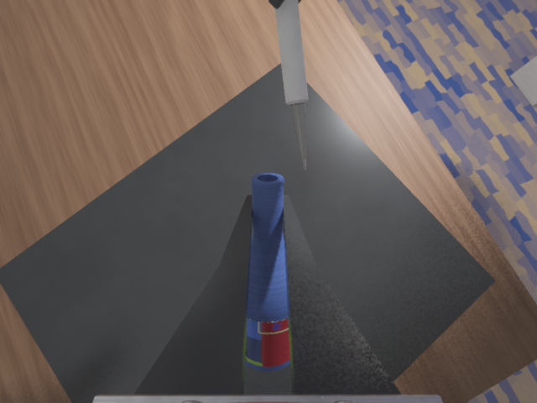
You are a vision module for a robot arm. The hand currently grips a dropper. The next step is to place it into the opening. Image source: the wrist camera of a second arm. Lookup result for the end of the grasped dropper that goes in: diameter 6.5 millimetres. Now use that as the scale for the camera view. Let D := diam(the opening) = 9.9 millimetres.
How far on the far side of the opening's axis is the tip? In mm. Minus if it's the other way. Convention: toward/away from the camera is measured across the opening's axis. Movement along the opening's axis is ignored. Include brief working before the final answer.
Tip at (304, 170), opening at (267, 178)
Gap along the axis ≈ 6.4 mm
Pushed straight in, it lands at (304, 183)
Its miss has a component of 4.9 px towards the camera
Scale that way ≈ 0.76 px/mm
Offset = 4.9 / 0.76 = 6.4 mm
=> -6.4

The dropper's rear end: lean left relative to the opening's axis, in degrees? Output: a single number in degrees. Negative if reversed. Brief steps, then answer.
Tip at (304, 170)
50 mm back along its center line: (290, 44)
If it were straight, that would be at (312, 37)
The difference has a component of 20.2 px left
At about 2.66 px/mm, that's 20.2 / 2.66 = 7.6 mm
Its rear end leans asin(7.6 / 50) = 9° that way, so its tip points right
=> 9

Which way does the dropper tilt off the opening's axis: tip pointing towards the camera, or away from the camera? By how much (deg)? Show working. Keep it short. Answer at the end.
If it were straight, the dropper would be seen about 72° from end-on
It's seen about 83° from end-on
Its rear end leans 83 - 72 = 11° away from the camera, so its tip points towards the camera
=> 11° towards
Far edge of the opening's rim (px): (268, 174)
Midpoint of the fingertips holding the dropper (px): (278, 8)
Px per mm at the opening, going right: 2.1
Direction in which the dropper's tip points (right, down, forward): [0.14, 0.97, 0.20]
